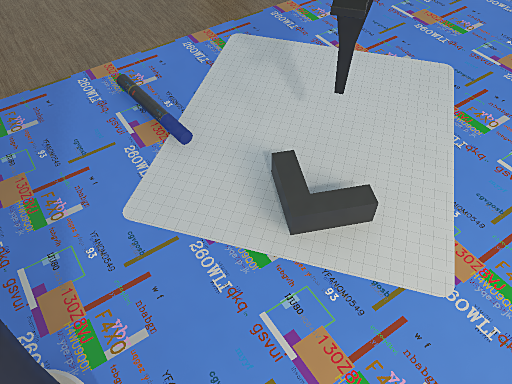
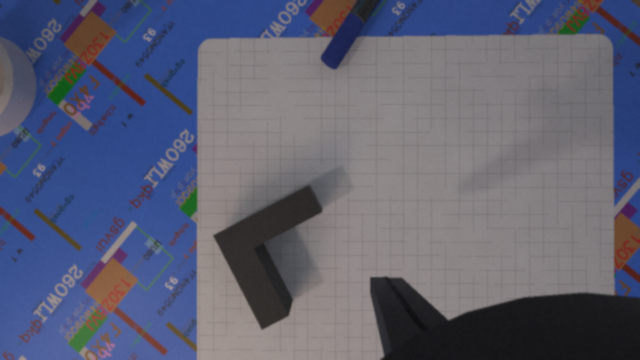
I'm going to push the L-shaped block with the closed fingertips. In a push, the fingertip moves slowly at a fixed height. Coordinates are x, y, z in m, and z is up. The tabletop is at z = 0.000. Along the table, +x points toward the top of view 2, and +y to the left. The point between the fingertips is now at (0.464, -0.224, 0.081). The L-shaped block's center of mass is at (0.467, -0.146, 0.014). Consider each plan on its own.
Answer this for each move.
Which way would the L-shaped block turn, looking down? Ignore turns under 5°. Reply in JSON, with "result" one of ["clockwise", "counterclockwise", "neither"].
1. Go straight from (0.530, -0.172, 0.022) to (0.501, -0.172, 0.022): {"result": "clockwise"}
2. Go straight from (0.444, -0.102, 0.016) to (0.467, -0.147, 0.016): {"result": "neither"}
